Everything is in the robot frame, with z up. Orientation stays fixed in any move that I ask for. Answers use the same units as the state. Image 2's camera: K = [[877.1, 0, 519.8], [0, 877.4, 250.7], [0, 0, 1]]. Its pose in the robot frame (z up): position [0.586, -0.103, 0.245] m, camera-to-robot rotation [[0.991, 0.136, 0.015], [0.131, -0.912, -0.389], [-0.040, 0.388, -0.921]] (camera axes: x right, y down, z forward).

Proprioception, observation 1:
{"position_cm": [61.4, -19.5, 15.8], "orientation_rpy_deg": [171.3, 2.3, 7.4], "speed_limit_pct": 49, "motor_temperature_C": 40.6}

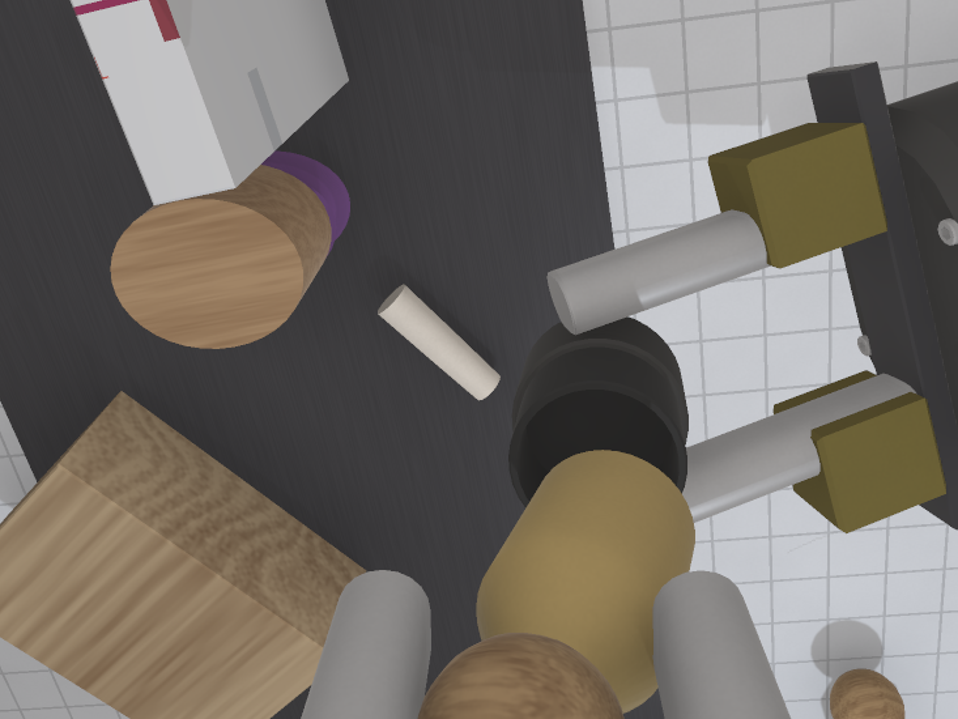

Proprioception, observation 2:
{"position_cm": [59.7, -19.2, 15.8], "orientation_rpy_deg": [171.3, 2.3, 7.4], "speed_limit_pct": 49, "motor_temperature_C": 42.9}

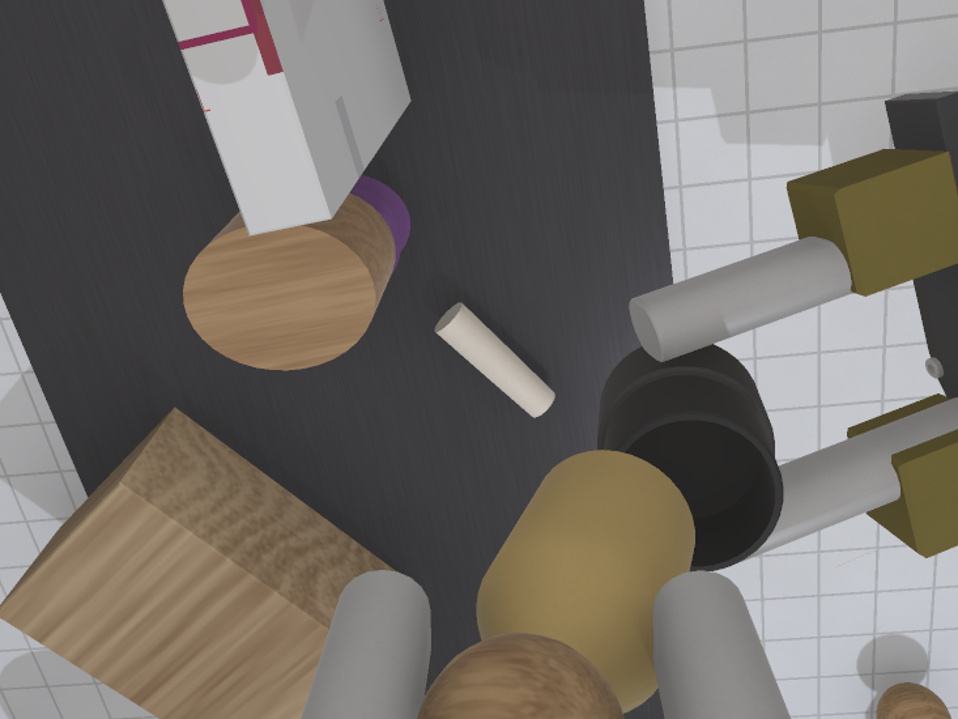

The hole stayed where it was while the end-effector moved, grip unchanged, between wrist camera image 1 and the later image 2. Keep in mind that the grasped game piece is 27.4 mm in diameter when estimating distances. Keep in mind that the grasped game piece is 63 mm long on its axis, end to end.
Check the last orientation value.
[171.3, 2.3, 7.4]

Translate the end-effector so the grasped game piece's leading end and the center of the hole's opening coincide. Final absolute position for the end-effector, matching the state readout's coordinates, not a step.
[61.1, -19.0, 14.9]

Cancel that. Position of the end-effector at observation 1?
[61.4, -19.5, 15.8]

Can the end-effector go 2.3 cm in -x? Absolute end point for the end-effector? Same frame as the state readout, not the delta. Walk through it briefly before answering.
Now at [59.7, -19.2, 15.8]
Move by [-2.3, 0.0, 0.0]
x: 59.7 - 2.3 = 57.4
y: -19.2 + 0.0 = -19.2
z: 15.8 + 0.0 = 15.8
So: [57.4, -19.2, 15.8]
